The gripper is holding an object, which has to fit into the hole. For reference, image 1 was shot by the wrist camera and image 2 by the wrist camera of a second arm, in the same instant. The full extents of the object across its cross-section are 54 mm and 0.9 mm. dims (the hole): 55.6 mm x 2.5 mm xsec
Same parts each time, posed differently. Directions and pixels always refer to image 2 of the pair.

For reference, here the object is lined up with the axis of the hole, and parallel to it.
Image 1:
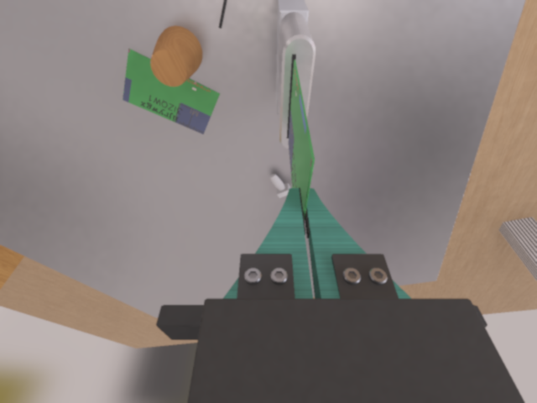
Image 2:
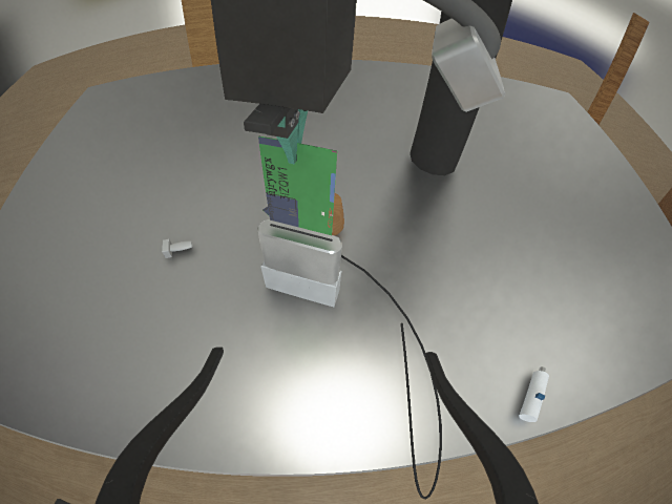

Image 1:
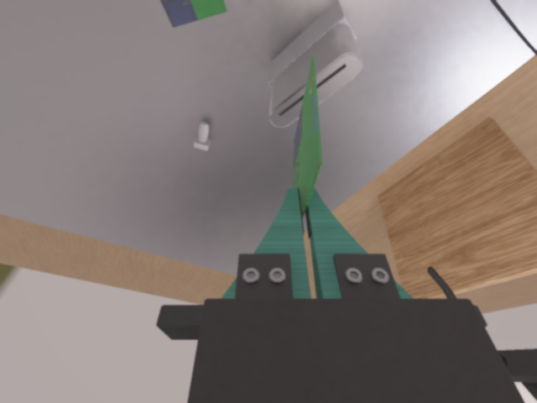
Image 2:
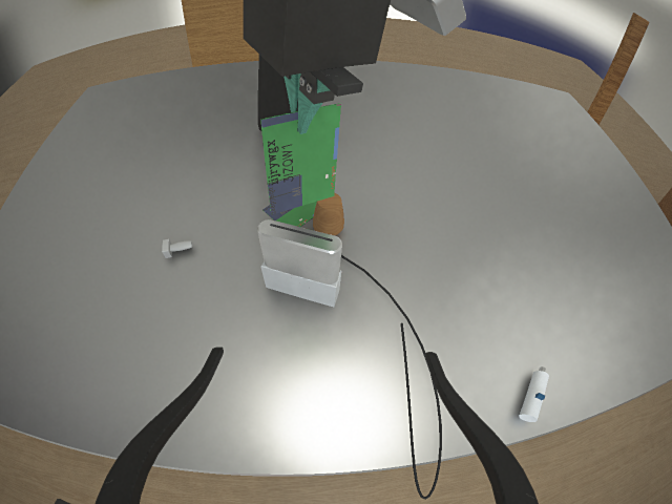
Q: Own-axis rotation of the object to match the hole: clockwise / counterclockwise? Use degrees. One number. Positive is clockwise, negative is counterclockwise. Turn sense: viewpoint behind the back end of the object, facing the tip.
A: 41
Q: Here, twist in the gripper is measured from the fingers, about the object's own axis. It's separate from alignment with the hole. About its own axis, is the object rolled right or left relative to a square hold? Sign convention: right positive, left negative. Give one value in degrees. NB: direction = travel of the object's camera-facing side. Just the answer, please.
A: -6
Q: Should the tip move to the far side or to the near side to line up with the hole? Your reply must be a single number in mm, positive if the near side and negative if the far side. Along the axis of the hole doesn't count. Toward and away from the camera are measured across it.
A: 8.0
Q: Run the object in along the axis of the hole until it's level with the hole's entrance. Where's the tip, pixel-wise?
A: (304, 224)
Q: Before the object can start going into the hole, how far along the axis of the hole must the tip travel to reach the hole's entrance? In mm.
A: 24.7 mm

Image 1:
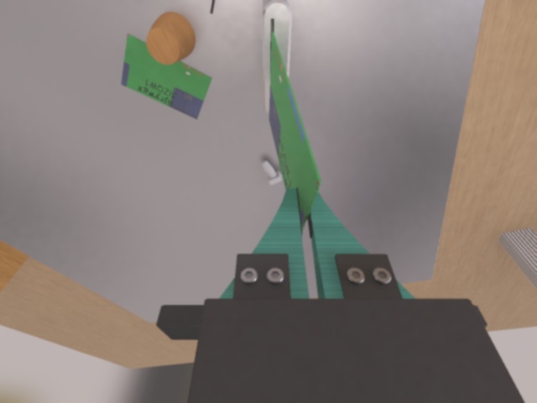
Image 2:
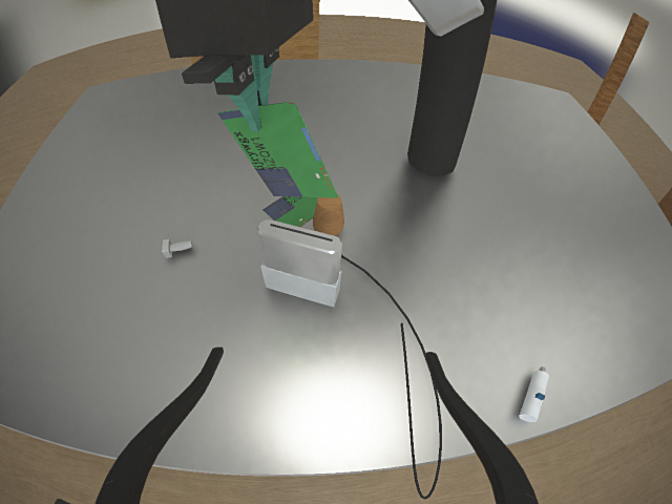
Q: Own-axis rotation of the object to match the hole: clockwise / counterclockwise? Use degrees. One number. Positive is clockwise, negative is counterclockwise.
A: 0
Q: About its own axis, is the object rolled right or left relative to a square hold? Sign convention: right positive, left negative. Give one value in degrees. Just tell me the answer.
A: -1
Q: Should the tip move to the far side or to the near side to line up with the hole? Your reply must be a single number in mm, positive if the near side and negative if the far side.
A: -0.4
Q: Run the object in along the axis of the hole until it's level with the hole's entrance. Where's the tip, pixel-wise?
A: (305, 232)
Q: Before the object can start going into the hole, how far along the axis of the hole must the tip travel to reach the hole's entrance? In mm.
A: 42.9 mm

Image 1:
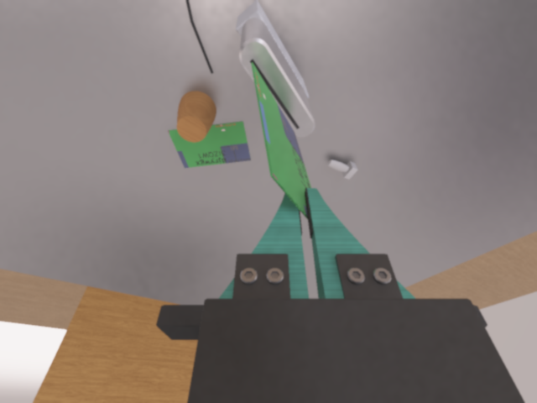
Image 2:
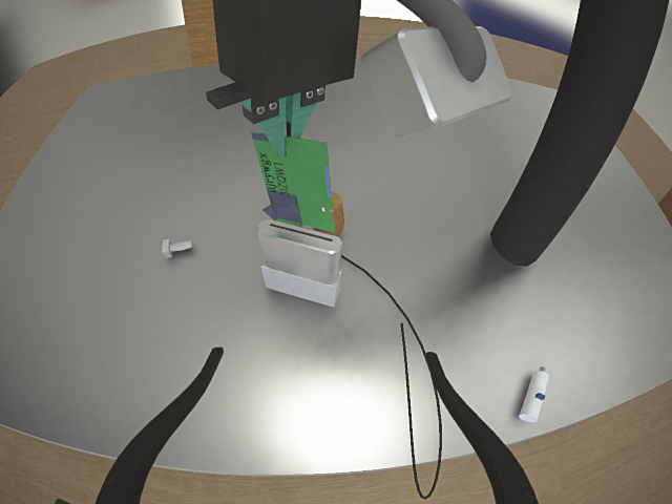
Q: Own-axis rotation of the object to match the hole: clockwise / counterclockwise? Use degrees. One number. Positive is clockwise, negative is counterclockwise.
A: -5
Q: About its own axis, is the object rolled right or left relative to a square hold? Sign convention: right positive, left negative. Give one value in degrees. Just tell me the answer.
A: 30
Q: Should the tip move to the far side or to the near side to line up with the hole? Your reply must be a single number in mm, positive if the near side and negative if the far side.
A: -1.3
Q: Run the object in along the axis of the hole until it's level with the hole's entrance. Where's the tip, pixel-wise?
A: (304, 233)
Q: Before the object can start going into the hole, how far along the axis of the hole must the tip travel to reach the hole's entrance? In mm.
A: 11.7 mm

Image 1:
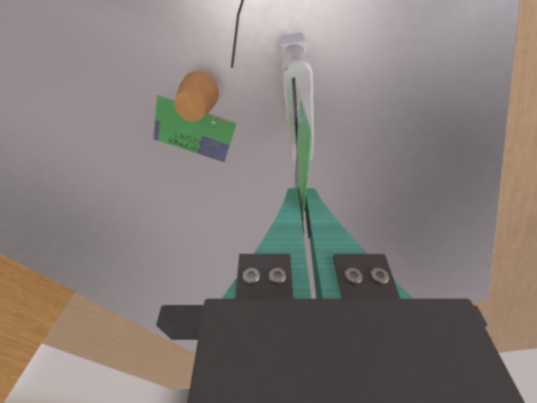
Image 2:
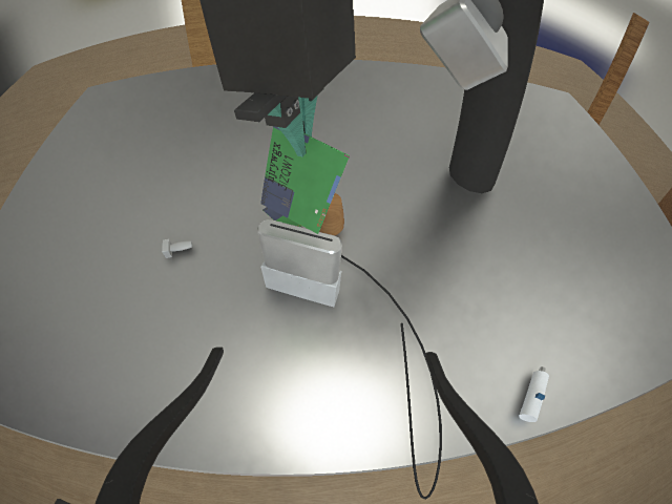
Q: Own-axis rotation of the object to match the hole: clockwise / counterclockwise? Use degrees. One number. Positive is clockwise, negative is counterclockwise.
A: -8
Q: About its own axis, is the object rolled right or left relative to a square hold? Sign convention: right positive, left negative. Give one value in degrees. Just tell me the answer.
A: -1
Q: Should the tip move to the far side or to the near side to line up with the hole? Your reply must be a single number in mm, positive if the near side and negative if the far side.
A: 3.9
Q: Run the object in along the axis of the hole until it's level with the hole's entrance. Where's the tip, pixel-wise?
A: (290, 229)
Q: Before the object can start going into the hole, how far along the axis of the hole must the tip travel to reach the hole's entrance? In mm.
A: 14.1 mm
